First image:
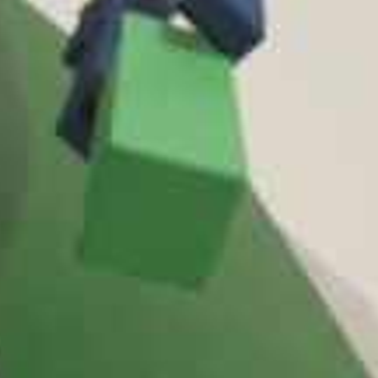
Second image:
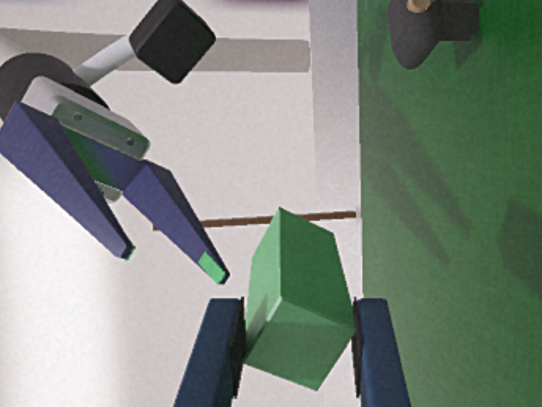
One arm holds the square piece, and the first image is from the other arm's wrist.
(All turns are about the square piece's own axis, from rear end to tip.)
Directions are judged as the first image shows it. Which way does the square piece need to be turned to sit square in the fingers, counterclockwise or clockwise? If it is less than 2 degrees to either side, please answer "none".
clockwise
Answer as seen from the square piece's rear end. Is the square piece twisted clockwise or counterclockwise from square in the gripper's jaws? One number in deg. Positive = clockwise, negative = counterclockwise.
+28
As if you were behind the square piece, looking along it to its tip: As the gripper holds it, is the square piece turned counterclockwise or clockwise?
clockwise
